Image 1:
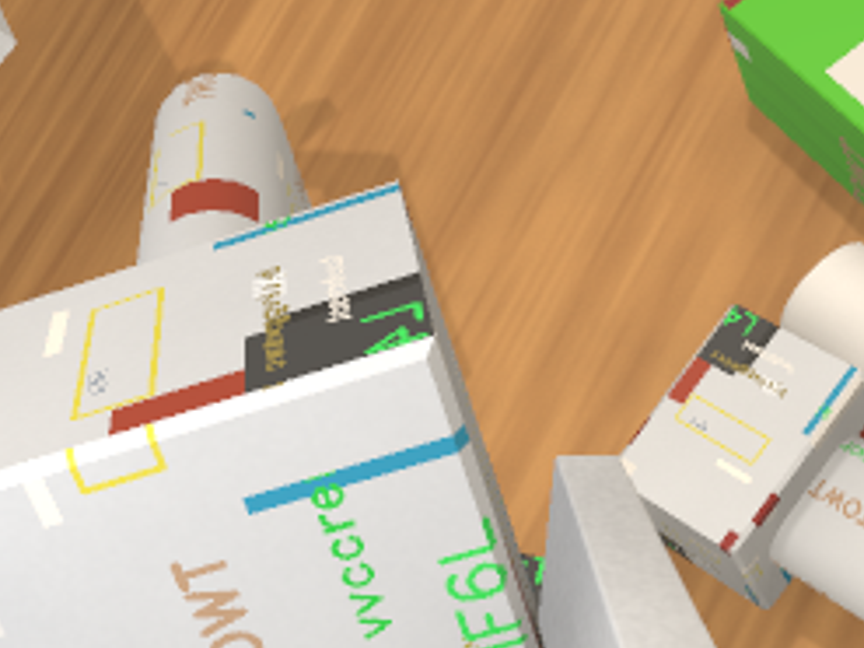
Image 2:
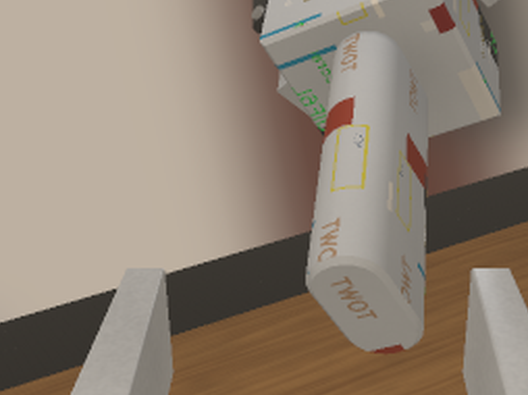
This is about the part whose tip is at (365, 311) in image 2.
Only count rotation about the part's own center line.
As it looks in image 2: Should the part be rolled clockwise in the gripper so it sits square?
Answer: no
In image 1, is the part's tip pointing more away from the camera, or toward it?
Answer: away
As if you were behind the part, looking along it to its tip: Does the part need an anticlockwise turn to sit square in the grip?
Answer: no
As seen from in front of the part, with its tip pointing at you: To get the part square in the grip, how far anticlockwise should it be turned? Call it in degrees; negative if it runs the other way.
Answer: +19
